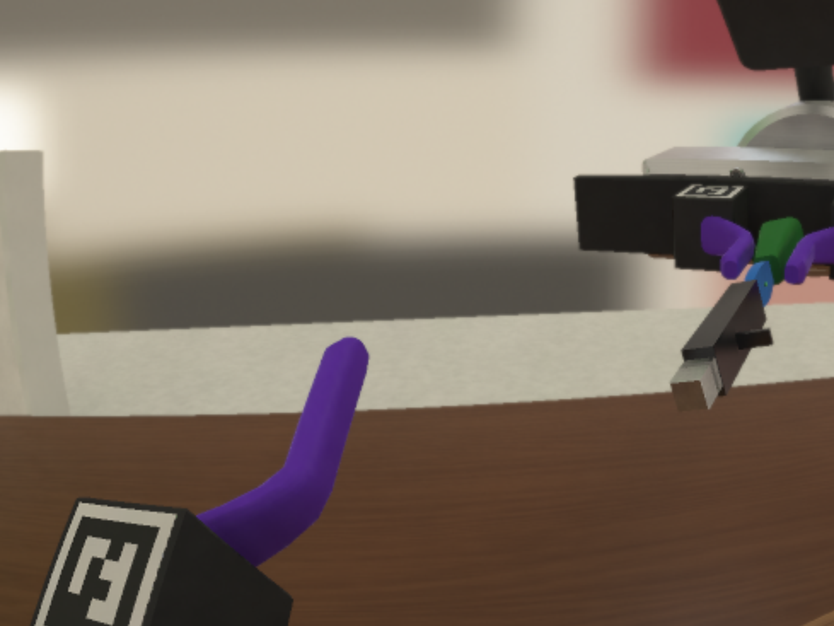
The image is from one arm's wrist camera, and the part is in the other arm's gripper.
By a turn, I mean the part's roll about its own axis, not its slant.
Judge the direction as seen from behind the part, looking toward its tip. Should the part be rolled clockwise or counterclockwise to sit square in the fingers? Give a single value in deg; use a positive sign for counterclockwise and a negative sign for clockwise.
+14

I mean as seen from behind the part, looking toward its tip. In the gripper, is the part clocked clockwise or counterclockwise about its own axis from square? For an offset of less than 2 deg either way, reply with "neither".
clockwise

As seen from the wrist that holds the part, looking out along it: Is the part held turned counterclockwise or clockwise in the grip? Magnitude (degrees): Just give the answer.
14 deg clockwise
